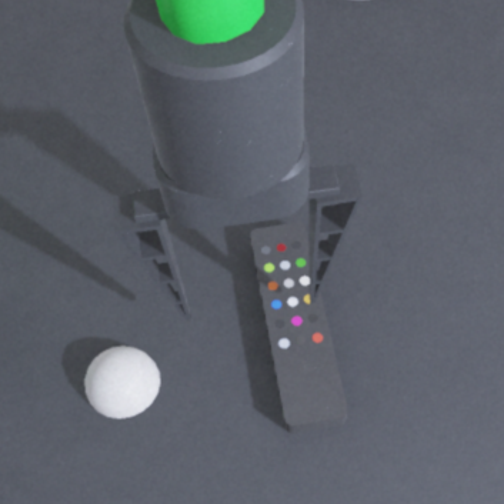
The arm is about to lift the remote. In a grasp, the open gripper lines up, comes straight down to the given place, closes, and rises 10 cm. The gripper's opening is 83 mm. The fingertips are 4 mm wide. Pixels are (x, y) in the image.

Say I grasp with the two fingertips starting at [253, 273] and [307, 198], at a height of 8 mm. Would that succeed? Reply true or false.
false
